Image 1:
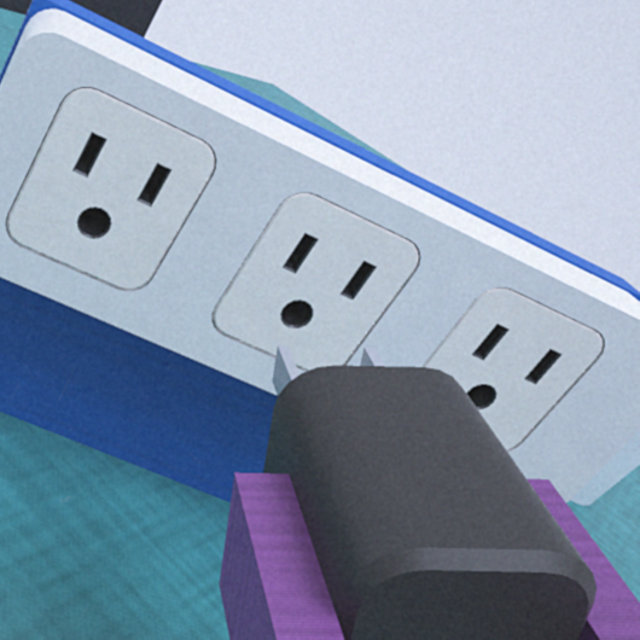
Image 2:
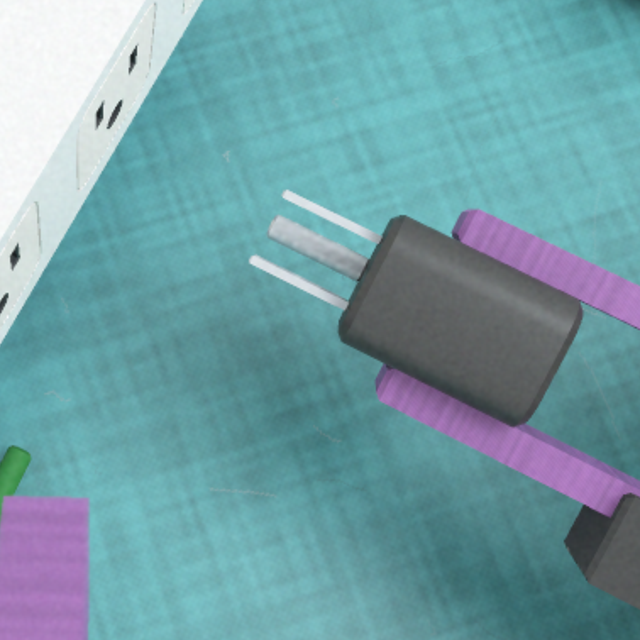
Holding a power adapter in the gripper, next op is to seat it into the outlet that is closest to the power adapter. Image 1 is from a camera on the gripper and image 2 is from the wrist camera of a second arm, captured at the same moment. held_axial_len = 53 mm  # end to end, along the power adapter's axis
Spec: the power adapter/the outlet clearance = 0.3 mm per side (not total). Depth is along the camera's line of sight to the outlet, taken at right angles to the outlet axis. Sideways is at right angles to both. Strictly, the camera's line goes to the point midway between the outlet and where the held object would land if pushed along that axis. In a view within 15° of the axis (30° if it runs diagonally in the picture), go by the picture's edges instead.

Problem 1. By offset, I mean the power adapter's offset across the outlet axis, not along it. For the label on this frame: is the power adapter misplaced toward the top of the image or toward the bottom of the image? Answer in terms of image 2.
Bottom
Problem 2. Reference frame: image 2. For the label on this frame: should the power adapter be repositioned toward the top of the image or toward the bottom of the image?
Top
